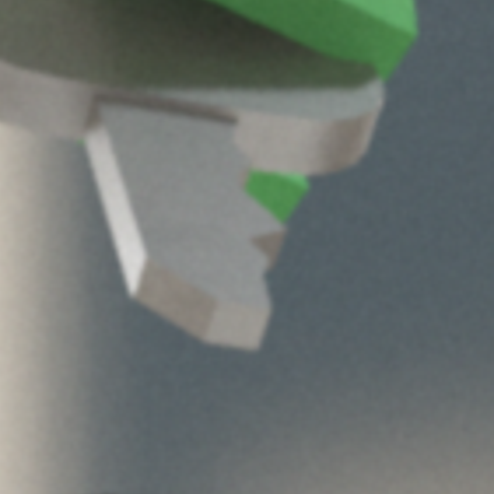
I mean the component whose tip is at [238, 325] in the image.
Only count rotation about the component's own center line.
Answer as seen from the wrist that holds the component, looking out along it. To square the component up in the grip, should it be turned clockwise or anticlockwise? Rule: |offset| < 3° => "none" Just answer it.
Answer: anticlockwise
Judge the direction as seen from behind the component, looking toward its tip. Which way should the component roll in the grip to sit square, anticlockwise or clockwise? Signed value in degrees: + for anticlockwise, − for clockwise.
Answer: 16
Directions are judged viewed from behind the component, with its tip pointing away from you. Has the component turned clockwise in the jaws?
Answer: yes
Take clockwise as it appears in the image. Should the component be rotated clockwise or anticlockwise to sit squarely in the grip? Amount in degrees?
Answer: 16° clockwise
